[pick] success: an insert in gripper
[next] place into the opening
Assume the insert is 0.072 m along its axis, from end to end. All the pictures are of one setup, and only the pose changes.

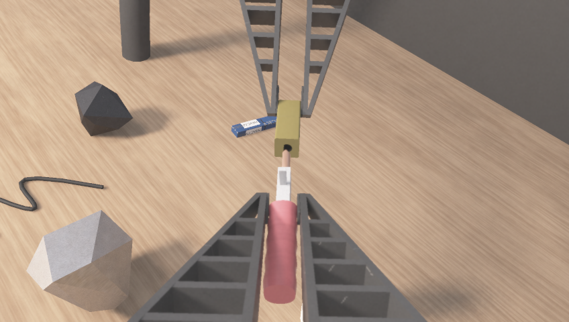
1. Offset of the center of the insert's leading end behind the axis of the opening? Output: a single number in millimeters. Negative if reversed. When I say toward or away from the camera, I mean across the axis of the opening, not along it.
-4.5
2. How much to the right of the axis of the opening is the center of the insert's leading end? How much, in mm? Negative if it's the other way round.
-0.4
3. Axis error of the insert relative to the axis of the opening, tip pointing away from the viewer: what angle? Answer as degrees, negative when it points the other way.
0
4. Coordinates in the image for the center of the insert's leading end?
(285, 151)
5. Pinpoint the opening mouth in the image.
(286, 148)
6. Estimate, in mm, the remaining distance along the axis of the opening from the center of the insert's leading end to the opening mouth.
7.4 mm

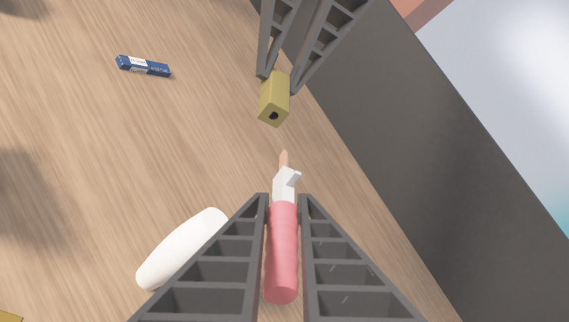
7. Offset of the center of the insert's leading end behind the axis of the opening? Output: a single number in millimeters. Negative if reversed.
4.0
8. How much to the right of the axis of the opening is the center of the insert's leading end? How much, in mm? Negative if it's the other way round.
5.4
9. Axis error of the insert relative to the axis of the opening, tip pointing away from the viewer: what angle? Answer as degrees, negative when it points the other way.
0
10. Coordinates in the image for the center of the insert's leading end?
(283, 150)
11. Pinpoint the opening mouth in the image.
(273, 115)
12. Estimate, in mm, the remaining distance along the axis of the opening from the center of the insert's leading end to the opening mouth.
19.8 mm

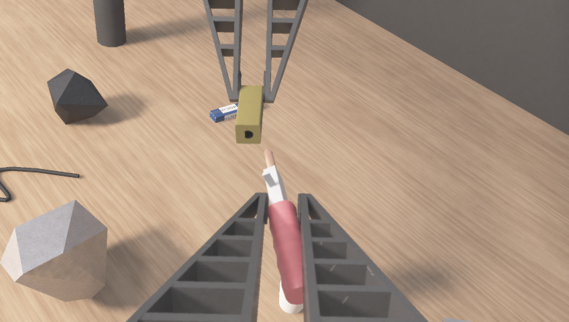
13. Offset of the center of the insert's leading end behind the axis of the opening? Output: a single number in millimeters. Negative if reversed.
-1.1
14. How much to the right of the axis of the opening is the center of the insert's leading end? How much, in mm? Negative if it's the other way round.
9.1
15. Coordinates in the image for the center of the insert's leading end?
(267, 149)
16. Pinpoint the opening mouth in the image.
(248, 134)
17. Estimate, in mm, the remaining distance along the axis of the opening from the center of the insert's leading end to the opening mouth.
10.3 mm

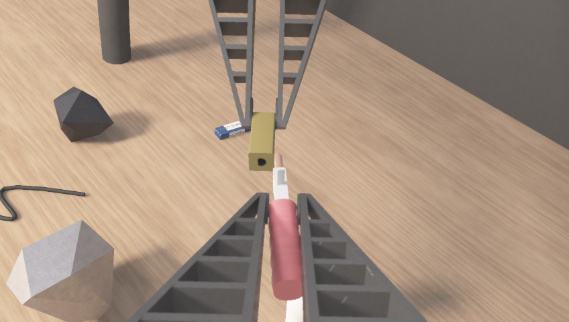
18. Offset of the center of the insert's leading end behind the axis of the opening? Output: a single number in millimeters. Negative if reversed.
-7.6
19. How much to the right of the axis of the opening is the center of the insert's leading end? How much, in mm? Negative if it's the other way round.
7.0
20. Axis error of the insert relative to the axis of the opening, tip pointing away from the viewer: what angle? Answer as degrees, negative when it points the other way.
4
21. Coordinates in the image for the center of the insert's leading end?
(277, 153)
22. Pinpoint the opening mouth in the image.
(261, 162)
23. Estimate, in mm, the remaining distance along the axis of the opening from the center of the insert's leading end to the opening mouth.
2.1 mm

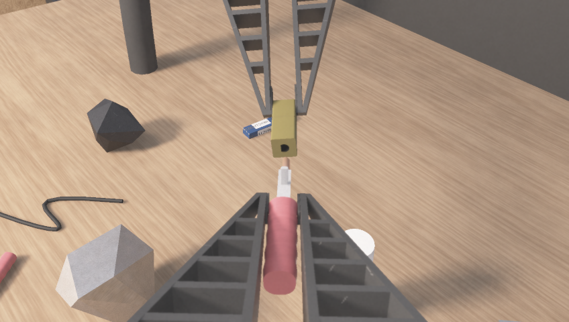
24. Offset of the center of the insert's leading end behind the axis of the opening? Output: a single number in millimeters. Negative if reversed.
-1.3
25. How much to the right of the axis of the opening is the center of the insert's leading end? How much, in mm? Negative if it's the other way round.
0.8
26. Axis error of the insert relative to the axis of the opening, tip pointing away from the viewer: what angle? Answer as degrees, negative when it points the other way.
9
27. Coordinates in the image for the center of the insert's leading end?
(285, 158)
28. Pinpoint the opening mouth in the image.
(284, 148)
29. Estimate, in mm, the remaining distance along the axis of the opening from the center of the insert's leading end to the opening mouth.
8.3 mm

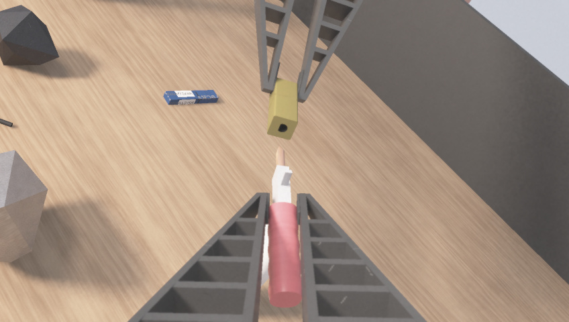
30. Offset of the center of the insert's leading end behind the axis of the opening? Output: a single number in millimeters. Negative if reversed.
3.2
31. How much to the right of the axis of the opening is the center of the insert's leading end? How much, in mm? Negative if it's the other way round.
-1.0
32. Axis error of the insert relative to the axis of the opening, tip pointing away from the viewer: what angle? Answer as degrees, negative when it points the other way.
-3
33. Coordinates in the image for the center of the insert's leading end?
(279, 147)
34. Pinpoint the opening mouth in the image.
(282, 128)
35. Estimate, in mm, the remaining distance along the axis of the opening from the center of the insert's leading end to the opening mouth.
9.8 mm

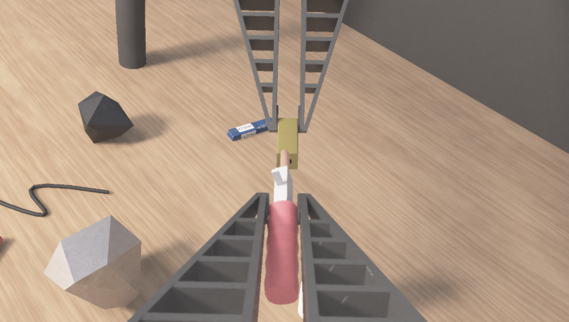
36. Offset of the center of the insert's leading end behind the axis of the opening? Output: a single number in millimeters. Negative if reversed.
-31.9
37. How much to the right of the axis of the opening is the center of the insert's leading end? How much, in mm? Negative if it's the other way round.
-1.4
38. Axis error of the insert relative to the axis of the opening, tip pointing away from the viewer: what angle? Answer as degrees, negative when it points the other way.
0
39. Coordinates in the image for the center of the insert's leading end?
(284, 150)
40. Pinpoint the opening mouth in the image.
(287, 161)
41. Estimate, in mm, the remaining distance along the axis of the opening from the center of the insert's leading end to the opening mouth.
27.3 mm

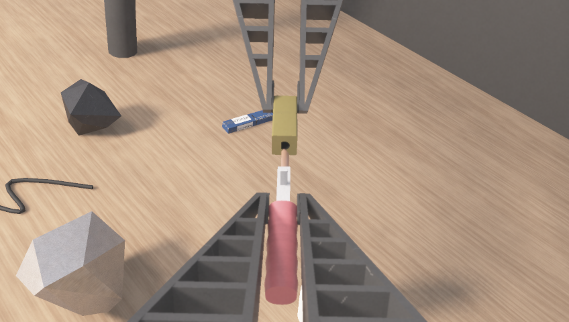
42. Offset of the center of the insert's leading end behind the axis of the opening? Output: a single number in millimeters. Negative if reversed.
0.0
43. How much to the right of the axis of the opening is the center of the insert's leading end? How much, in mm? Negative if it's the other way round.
0.0
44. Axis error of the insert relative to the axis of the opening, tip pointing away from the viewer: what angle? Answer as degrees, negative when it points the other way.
0
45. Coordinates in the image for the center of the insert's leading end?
(284, 150)
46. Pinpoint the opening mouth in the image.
(284, 145)
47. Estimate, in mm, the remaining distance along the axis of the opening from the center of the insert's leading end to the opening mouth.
3.4 mm
